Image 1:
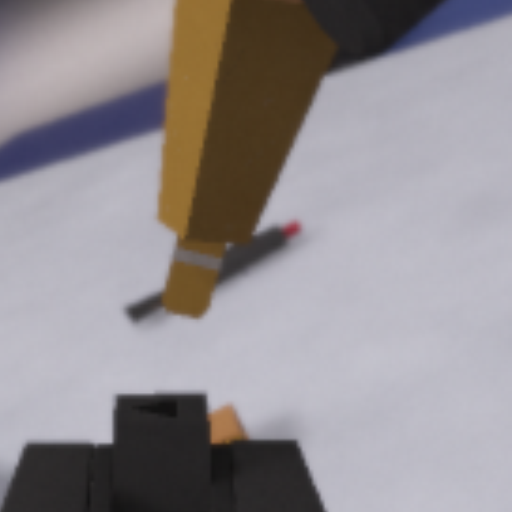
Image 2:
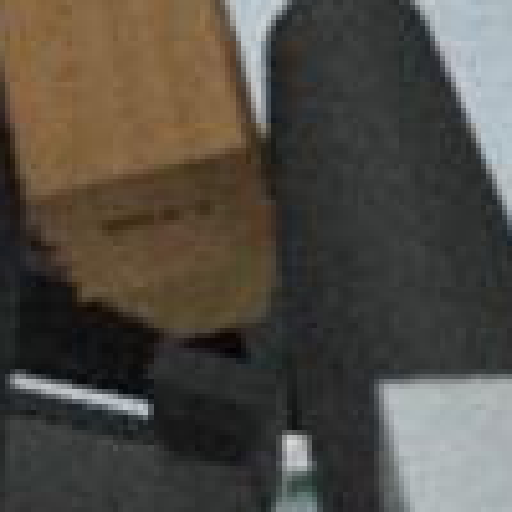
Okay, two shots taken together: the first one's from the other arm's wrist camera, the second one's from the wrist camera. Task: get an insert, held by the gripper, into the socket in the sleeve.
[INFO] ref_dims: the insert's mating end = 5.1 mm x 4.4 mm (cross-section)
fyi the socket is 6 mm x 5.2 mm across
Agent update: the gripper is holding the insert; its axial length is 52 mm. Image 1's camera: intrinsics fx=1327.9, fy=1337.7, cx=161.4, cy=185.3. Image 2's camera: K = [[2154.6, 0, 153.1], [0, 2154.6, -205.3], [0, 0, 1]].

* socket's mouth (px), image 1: [161, 407]
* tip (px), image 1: [182, 312]
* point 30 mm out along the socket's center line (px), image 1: [158, 125]
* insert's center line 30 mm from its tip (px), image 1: [253, 34]
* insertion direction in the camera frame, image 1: [0.01, 0.98, 0.18]
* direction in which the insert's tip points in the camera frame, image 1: [-0.23, 0.95, 0.23]
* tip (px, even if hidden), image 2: [226, 306]
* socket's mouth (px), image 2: [221, 335]
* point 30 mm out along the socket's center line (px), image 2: [221, 136]
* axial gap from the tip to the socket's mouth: 10.0 mm
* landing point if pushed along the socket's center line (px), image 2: [226, 365]
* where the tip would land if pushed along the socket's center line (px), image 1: [182, 403]
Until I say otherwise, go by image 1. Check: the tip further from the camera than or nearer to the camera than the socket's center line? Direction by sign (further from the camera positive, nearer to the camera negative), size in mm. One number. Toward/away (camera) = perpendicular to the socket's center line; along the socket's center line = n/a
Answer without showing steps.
1.1
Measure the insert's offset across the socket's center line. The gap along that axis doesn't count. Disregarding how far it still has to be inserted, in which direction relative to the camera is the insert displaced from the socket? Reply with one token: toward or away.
away
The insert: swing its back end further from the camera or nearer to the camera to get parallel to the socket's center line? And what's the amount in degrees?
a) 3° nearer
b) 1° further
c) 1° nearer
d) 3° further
d
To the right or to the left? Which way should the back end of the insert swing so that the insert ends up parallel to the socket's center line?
left
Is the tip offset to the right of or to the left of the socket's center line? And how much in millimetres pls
right, 2.3 mm
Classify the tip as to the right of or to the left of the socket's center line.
right
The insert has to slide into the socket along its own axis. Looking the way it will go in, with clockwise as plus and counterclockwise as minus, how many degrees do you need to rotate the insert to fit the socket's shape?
+28°
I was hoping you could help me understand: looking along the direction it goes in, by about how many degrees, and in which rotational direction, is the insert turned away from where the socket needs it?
28° counterclockwise
